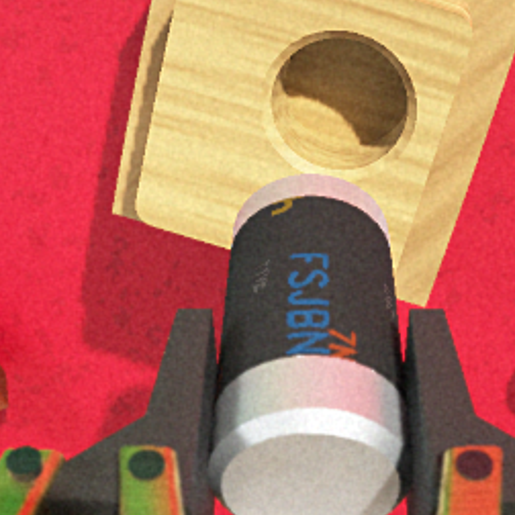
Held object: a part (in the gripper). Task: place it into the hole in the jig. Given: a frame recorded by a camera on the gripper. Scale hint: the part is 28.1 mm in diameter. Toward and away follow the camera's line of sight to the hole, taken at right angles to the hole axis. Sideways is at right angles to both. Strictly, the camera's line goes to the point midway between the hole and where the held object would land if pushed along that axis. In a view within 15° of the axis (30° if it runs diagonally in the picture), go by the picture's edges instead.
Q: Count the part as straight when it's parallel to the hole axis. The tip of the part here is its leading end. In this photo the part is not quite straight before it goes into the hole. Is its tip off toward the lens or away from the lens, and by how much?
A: Toward the lens, 9.1°

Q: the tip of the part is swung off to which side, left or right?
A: left

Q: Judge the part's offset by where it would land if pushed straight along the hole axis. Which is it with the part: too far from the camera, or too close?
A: Too far from the camera, 13.7 mm.
